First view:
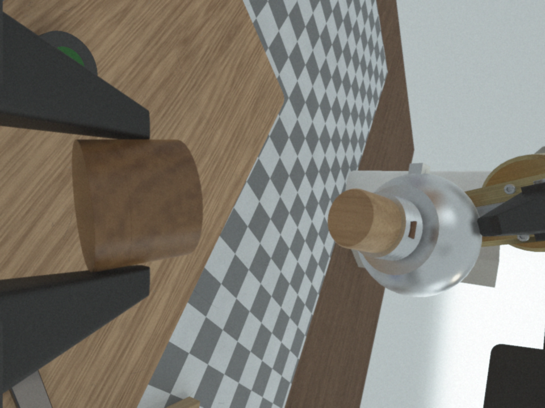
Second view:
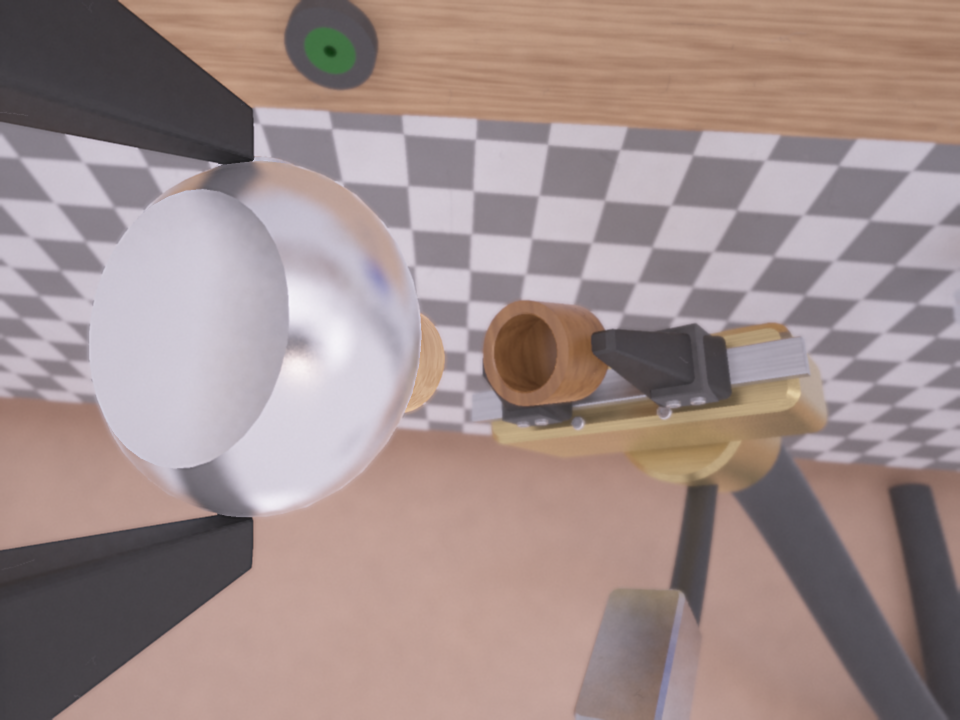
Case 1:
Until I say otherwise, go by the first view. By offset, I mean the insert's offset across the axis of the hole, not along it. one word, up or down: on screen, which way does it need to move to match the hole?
up

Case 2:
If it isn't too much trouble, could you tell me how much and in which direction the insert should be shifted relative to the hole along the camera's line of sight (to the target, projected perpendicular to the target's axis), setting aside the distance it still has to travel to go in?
3 mm away from the camera

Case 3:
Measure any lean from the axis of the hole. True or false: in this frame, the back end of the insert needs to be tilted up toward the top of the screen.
True

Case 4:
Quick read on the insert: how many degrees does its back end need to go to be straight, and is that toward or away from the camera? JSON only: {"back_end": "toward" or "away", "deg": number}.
{"back_end": "toward", "deg": 4.1}

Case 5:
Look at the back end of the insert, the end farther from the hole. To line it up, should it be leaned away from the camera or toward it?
Toward it
